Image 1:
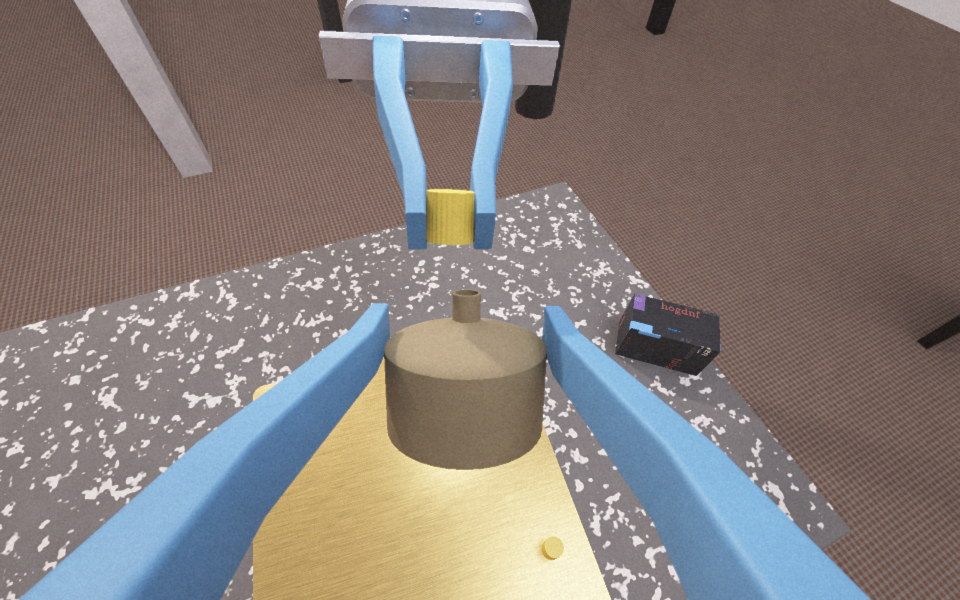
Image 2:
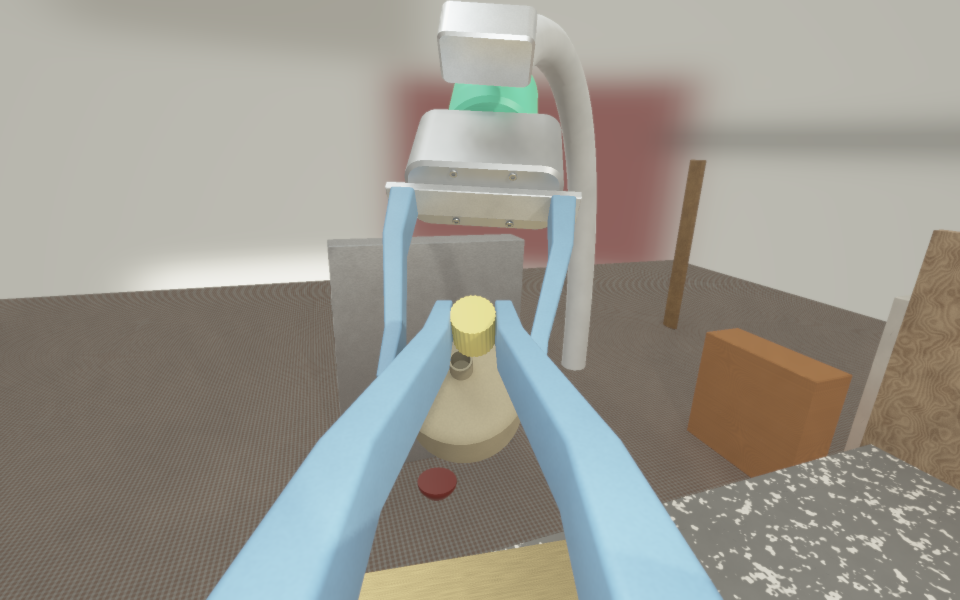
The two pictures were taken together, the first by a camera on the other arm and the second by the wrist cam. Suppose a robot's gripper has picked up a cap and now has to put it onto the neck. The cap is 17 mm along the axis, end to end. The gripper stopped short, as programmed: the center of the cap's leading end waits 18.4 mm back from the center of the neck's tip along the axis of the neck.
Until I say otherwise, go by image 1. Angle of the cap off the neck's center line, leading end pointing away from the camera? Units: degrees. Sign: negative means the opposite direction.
+2
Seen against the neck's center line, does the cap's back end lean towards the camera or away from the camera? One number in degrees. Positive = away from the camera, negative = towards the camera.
-2
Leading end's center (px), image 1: (449, 240)
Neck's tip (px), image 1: (466, 292)
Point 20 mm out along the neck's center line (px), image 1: (467, 236)
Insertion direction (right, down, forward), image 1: [-0.02, 0.97, 0.26]
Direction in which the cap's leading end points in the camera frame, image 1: [-0.05, 0.95, 0.30]
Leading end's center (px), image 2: (474, 338)
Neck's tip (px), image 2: (460, 359)
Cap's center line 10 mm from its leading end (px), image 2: (473, 324)
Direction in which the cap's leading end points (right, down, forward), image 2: [0.03, 0.58, 0.81]
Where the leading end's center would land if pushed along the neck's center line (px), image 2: (475, 359)
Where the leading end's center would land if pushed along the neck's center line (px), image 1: (449, 292)
